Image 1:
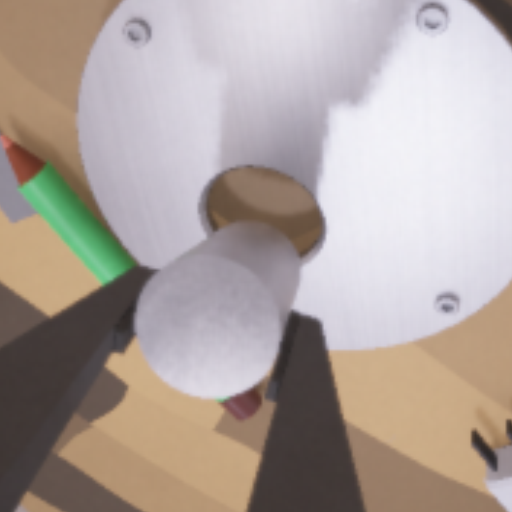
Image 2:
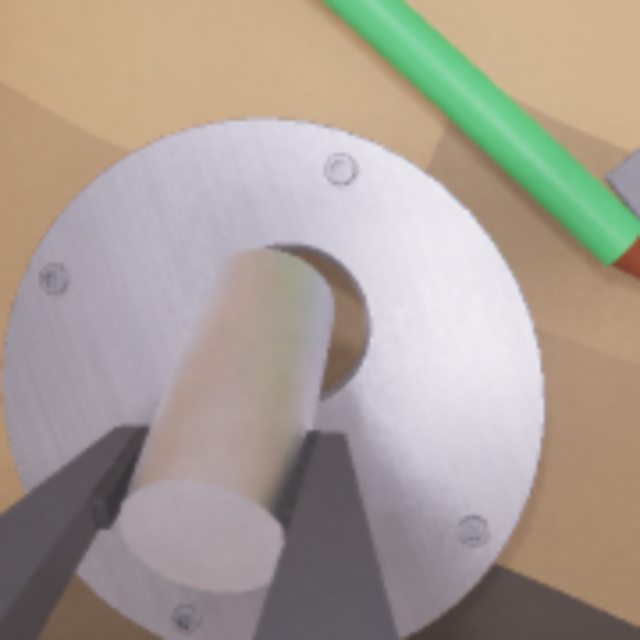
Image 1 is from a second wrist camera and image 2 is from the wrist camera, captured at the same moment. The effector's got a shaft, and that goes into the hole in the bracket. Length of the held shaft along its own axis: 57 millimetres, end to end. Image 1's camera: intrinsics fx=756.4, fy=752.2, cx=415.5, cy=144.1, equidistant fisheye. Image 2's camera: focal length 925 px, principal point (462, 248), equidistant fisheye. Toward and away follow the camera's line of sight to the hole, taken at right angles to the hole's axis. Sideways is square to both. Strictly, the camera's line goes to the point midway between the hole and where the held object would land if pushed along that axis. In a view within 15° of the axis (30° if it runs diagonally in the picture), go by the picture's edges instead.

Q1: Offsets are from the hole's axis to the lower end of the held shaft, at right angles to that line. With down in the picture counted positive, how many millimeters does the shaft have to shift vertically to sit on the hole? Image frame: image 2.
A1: 5.0 mm

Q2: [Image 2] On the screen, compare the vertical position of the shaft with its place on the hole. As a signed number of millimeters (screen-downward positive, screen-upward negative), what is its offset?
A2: -5.0 mm

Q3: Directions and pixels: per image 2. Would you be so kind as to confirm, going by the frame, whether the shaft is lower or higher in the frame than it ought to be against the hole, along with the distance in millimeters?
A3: Higher, 5.0 mm

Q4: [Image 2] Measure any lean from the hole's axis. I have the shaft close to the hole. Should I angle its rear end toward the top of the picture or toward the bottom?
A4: Top

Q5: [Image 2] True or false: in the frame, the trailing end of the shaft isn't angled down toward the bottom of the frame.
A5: False

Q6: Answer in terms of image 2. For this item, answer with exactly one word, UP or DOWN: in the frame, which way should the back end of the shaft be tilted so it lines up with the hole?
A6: UP

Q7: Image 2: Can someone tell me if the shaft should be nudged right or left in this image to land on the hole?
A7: It should be nudged right.
